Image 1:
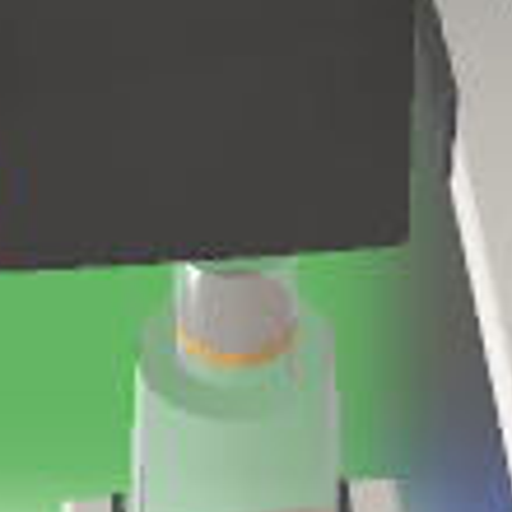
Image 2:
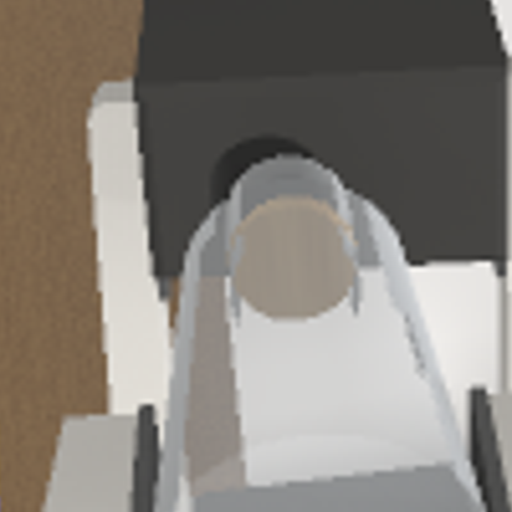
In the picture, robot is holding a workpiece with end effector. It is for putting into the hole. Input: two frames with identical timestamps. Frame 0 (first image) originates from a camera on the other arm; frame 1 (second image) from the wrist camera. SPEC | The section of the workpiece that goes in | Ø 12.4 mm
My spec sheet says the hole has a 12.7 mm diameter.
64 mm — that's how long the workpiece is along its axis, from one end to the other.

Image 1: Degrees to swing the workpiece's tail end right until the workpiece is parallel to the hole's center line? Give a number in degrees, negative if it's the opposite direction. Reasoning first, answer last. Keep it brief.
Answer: Leading end at [235, 238]
30 mm back along its center line: [235, 433]
If it were straight, that would be at [242, 443]
The difference has a component of 7.3 px left
At about 8.96 px/mm, that's 7.3 / 8.96 = 0.8 mm
Its tail end leans asin(0.8 / 30) = 2° that way, so its leading end points right
Answer: 2
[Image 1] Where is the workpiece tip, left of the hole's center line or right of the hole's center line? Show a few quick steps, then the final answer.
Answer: Leading end at [235, 238], hole at [255, 193]
Gap along the axis ≈ 6.2 mm
Pushed straight in, it lands at [233, 189]
Its miss has a component of 21.4 px left
Scale that way ≈ 10.15 px/mm
Offset = 21.4 / 10.15 = 2.1 mm
Answer: left
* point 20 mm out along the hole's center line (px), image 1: [259, 342]
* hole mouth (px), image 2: [267, 189]
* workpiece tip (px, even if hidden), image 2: [287, 208]
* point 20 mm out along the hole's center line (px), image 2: [270, 286]
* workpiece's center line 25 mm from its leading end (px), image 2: [299, 326]
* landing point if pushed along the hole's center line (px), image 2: [286, 180]
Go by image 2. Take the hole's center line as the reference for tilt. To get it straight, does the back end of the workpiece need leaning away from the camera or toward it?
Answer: Away from the camera
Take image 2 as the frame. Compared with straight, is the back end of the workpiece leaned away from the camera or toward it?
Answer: Toward the camera
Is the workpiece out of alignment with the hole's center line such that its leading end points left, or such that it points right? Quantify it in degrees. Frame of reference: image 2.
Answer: left, 1°
